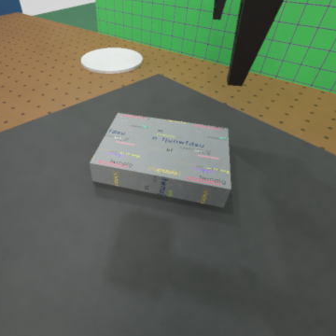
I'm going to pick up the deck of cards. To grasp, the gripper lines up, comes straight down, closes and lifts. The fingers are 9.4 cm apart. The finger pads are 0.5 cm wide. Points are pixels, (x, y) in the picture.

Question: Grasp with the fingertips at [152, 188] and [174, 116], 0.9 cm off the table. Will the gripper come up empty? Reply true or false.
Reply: false
